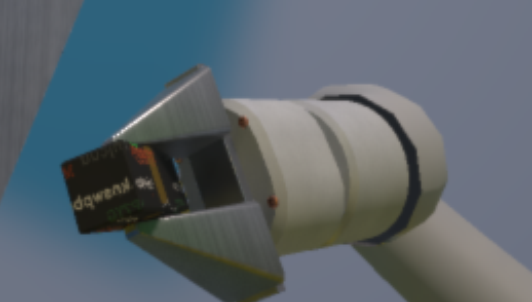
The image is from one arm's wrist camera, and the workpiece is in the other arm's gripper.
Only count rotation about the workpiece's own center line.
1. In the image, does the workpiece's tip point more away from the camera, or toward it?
toward

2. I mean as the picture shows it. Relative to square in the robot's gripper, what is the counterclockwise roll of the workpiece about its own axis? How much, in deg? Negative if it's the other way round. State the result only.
0
